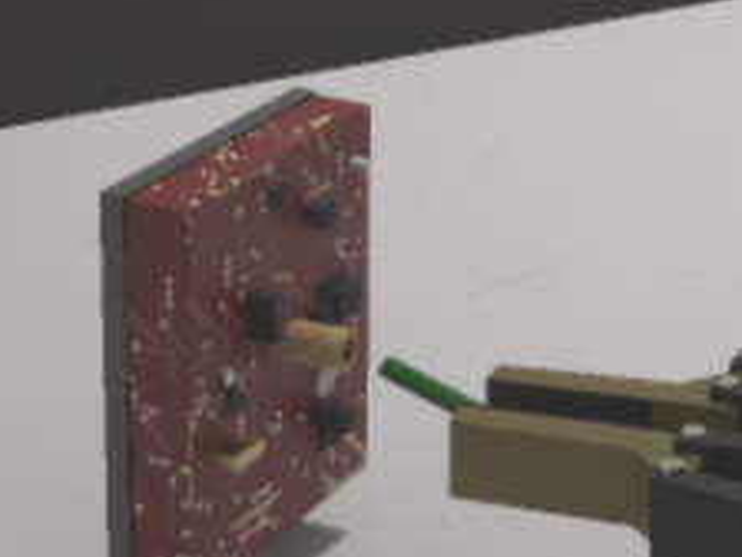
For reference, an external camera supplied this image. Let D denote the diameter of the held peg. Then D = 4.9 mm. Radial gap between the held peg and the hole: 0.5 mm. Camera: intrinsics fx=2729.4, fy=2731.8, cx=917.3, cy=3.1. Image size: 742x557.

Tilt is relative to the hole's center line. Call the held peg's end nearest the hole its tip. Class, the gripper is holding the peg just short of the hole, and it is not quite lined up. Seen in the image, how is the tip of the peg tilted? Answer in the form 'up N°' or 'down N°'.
up 12°
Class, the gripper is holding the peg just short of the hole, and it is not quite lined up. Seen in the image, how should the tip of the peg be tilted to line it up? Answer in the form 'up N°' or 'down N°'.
down 12°
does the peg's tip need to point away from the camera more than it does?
no
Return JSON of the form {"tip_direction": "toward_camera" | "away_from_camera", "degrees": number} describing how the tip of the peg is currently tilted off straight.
{"tip_direction": "away_from_camera", "degrees": 13}
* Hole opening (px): (348, 351)
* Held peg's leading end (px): (386, 366)
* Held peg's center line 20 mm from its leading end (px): (455, 402)
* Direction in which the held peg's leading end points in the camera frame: [-0.80, -0.30, 0.52]
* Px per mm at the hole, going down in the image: 4.8
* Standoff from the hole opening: 9.6 mm
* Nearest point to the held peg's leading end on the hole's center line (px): (389, 360)
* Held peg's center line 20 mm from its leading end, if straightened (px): (472, 385)
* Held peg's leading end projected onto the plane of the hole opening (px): (346, 357)
